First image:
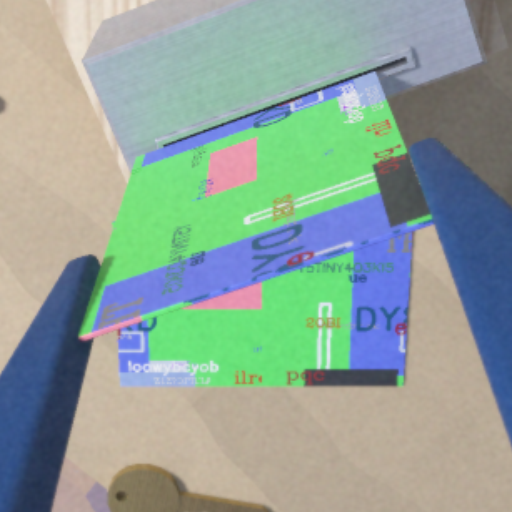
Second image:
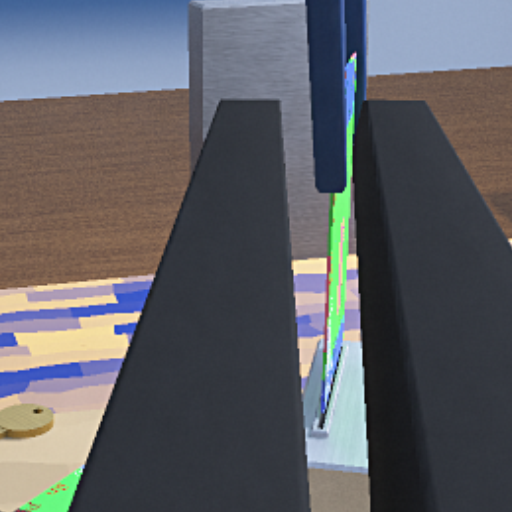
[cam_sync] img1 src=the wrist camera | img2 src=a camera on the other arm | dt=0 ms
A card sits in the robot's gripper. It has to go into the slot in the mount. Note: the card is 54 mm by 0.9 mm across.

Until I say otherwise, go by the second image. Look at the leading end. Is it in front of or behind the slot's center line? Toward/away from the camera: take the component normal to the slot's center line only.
Behind
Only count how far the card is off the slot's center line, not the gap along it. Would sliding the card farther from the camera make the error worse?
Yes
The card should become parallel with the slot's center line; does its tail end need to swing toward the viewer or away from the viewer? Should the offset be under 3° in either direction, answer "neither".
neither
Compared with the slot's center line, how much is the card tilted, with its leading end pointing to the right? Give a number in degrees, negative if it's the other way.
-1
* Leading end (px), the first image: (254, 116)
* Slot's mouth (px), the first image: (283, 104)
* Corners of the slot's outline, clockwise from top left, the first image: (166, 143), (402, 57), (404, 64), (169, 149)
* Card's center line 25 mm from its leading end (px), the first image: (253, 152)
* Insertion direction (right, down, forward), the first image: [0.01, -0.39, 0.92]
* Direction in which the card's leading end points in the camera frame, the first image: [0.03, -0.38, 0.93]
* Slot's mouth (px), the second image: (330, 384)
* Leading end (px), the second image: (332, 372)
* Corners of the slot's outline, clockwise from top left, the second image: (337, 347), (342, 347), (323, 427), (317, 426)
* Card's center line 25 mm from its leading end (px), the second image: (336, 288)
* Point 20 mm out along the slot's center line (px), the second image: (332, 316)
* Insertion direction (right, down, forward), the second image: [0.03, 0.96, 0.28]
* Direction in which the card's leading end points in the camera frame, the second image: [0.01, 0.96, 0.27]
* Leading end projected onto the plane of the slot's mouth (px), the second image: (332, 374)
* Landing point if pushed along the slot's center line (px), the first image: (254, 116)
